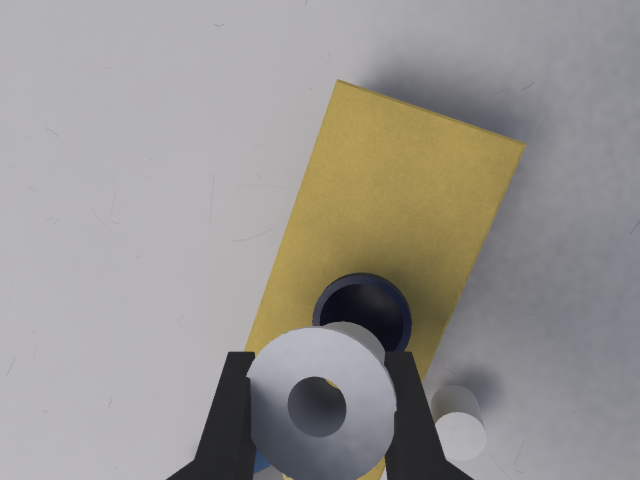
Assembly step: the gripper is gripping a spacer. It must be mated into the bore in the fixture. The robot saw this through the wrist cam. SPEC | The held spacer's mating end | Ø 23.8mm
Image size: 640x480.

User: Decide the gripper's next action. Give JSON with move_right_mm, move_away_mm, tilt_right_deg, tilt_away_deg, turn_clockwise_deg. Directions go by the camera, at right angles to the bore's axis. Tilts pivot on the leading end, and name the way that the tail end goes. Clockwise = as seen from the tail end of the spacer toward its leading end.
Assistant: {"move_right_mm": 0.5, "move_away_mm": -7.6, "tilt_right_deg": 4, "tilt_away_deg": 7, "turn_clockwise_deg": 0}

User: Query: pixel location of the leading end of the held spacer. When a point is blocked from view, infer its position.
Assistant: (343, 366)

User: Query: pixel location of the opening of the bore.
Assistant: (360, 324)

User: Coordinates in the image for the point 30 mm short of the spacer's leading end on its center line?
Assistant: (317, 406)

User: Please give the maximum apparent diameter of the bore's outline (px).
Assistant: 85 px

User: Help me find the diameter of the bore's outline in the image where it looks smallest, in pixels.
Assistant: 79 px

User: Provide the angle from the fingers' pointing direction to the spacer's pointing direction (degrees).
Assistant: 35.1°

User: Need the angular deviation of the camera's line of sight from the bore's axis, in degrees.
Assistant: 19.6°

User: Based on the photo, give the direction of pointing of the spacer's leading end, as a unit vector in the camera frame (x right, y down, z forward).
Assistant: [0.23, -0.01, 0.97]

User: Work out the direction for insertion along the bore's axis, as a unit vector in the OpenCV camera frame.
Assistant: [0.20, -0.15, 0.97]

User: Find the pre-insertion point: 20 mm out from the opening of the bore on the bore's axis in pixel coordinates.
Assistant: (351, 350)

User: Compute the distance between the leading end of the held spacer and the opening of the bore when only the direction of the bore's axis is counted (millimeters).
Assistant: 14 mm

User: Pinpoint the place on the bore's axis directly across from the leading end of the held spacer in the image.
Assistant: (354, 341)

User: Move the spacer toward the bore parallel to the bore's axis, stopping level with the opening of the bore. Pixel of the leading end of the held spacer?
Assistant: (350, 346)
